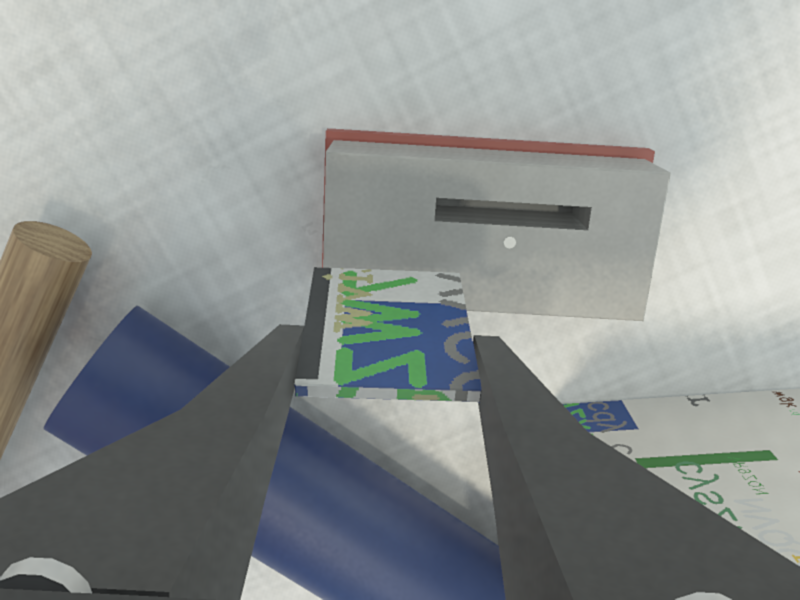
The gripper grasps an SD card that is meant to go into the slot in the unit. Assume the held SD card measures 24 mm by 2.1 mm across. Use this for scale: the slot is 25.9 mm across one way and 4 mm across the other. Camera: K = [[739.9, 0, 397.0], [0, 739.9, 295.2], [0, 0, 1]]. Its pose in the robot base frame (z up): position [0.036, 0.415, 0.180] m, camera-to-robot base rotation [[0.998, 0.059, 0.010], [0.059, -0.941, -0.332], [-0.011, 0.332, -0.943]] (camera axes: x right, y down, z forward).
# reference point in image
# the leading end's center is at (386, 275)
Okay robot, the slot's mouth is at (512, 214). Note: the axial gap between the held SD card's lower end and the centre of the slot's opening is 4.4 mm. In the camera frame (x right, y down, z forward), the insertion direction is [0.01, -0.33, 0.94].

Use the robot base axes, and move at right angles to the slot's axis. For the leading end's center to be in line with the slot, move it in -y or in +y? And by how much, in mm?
11 mm +y

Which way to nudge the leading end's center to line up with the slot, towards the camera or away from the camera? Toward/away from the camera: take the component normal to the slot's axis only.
Towards

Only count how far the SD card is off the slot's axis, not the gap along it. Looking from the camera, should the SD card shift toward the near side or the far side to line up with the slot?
Near side

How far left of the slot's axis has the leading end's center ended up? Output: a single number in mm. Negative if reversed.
23

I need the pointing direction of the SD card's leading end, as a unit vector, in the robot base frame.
[-0.04, 0.18, -0.98]

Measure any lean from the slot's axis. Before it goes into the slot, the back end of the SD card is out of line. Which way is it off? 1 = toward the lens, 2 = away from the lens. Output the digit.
2

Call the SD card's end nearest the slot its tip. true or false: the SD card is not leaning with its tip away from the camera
true

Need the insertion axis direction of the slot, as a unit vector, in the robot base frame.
[0.00, 0.00, -1.00]

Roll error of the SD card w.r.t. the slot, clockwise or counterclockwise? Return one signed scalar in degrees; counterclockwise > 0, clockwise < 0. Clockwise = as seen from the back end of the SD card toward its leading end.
0

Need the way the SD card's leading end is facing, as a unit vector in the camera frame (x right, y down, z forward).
[-0.02, -0.50, 0.87]

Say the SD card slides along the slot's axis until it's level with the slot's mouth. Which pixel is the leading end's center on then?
(387, 267)
